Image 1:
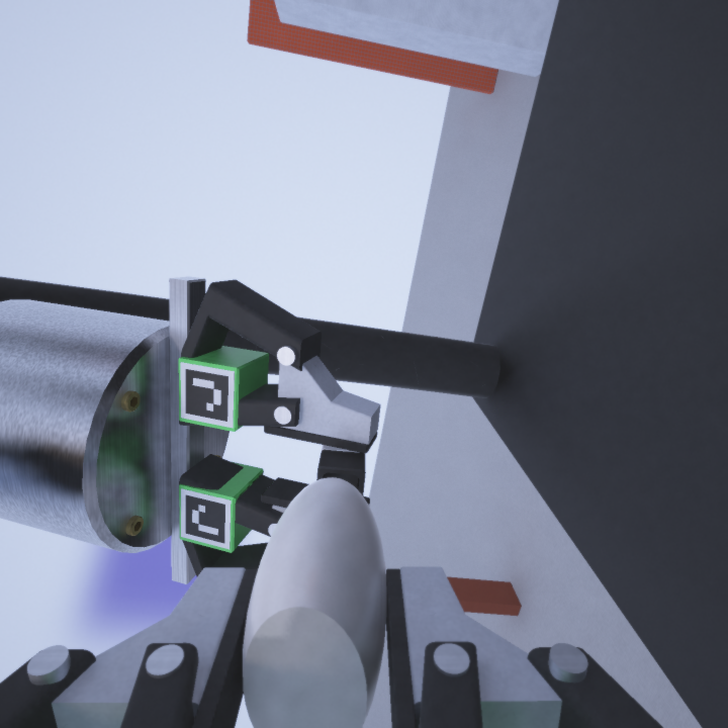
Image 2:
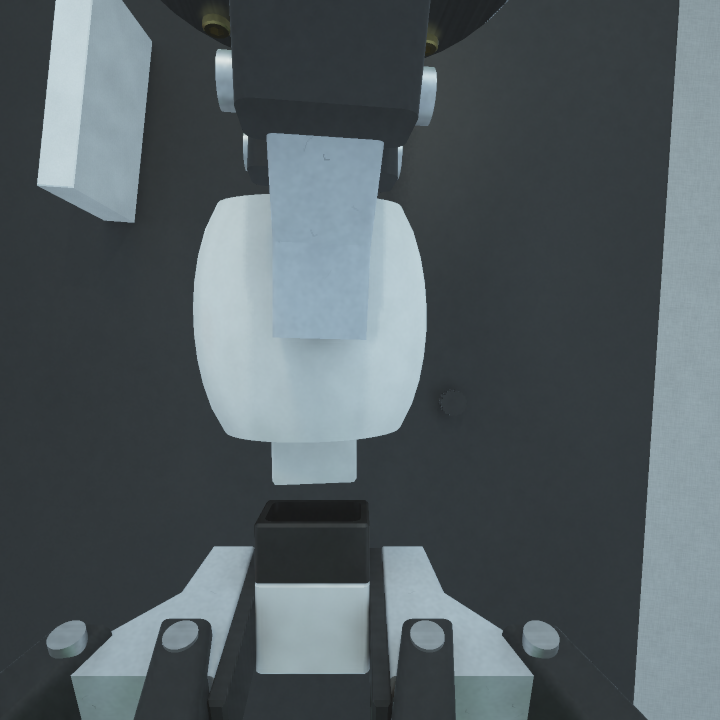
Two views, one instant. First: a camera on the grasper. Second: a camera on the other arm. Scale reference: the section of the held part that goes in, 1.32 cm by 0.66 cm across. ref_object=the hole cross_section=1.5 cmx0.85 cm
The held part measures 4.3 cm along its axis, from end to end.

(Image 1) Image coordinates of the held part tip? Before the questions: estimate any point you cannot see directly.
(338, 516)
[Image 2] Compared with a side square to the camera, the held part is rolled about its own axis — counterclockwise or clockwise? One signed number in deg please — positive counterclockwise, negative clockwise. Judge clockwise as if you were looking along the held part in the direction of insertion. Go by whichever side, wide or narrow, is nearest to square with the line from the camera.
0
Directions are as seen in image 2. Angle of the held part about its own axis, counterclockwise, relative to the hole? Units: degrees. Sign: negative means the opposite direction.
6
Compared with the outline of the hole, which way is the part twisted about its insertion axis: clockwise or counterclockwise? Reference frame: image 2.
It's twisted counterclockwise.
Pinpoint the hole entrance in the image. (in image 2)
(314, 511)
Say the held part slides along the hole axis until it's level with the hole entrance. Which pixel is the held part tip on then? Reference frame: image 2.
(315, 510)
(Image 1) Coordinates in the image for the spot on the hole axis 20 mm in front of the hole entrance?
(333, 558)
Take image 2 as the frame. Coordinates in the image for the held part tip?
(314, 476)
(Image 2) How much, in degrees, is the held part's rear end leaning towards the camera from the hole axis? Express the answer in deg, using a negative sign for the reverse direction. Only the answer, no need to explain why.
3
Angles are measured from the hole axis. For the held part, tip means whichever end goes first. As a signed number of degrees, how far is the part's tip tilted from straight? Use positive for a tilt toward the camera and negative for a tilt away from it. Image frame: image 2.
-3°
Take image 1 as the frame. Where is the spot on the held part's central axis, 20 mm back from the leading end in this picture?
(326, 578)
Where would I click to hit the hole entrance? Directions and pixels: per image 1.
(338, 503)
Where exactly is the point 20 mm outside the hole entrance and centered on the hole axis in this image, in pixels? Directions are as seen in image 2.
(314, 389)
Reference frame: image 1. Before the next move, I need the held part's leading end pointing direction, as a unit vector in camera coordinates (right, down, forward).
[0.05, -0.25, 0.97]
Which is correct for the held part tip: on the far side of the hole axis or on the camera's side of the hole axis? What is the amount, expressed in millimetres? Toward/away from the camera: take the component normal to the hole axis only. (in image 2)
0 mm
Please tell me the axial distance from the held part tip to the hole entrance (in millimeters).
6
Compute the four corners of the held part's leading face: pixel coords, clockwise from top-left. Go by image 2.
(277, 471), (351, 468), (354, 482), (274, 485)
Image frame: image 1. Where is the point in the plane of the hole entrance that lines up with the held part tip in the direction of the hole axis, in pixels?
(339, 503)
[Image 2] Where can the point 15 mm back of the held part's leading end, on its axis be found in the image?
(313, 385)
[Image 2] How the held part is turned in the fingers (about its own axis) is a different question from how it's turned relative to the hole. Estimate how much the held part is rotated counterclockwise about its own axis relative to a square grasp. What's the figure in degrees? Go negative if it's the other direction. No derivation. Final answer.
0
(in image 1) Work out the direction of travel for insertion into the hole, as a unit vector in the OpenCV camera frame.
[0.00, -0.26, 0.97]
